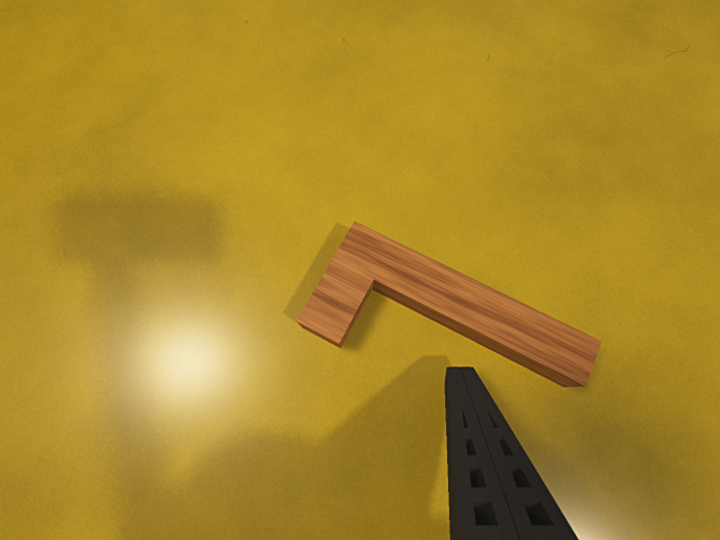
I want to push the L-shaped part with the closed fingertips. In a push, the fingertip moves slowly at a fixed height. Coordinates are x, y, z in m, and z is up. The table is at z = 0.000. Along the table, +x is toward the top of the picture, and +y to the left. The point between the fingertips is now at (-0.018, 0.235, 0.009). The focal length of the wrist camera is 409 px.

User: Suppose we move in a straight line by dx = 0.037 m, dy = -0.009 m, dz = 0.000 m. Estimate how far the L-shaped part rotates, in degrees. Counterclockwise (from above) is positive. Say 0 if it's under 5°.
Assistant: 31

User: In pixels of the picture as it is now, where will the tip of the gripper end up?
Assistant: (475, 265)
